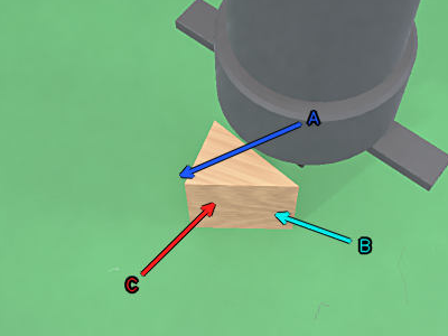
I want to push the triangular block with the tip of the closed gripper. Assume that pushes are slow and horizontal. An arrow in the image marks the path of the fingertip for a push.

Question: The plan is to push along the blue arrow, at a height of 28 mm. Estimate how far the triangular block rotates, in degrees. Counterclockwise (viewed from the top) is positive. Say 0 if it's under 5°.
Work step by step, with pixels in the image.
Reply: The push goes from (299, 124) to (182, 175).
In the image, it goes mostly left.
The center of mass is at (233, 186). Projected to the push's height, it's at (232, 180).
The push's line passes above the center of mass.
Pushing left, above the center of mass, turns it counterclockwise.
Answer: 40
